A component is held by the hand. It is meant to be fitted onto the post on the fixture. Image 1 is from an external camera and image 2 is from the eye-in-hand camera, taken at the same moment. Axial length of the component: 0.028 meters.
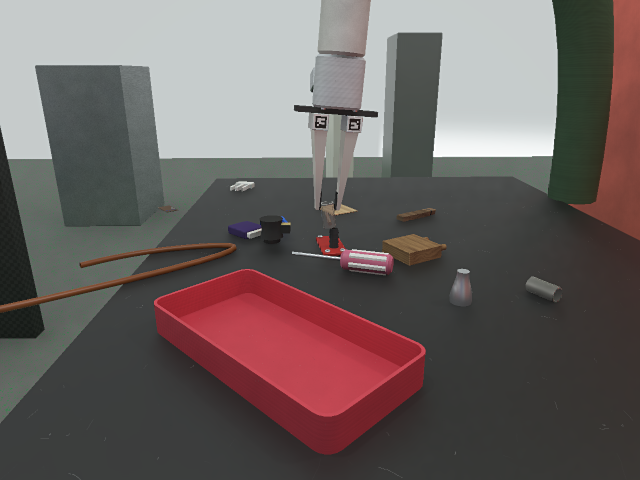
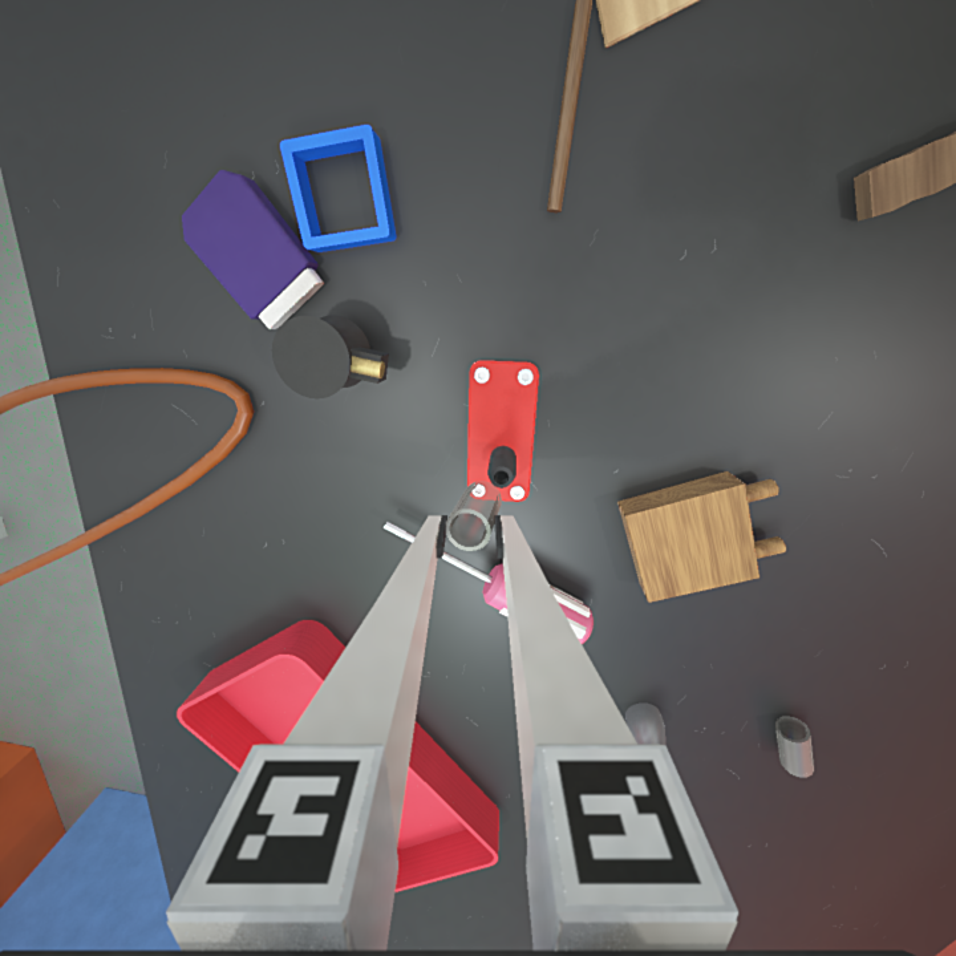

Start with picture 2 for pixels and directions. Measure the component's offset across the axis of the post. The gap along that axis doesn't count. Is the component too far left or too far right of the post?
left
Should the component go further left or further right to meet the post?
right
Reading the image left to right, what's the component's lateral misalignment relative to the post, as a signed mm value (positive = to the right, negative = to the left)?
-6 mm
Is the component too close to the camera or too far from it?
Too far
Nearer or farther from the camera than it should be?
farther
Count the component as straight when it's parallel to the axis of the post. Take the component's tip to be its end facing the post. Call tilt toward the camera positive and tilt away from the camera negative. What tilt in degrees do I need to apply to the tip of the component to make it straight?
+3°
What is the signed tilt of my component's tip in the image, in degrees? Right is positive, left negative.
6°
